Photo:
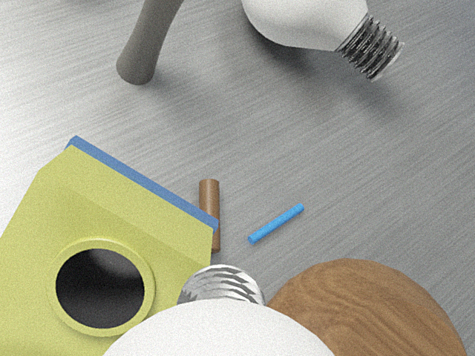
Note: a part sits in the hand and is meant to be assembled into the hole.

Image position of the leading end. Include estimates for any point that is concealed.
(221,301)
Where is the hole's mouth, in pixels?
(100,289)
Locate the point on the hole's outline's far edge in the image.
(91,327)
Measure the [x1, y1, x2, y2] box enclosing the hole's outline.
[55, 248, 144, 328]
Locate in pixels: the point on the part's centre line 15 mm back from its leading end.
(220,329)
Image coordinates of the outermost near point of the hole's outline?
(109,249)
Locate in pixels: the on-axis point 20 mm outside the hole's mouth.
(82,324)
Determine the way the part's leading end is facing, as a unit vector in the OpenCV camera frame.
[-0.03, -0.29, 0.96]
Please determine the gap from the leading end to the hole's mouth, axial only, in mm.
3.6 mm
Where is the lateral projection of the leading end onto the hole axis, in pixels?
(97,295)
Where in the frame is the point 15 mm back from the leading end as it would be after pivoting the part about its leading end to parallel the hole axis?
(220,328)
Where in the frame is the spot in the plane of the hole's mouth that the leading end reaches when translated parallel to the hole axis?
(221,296)
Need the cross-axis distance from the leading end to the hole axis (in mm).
36.3 mm
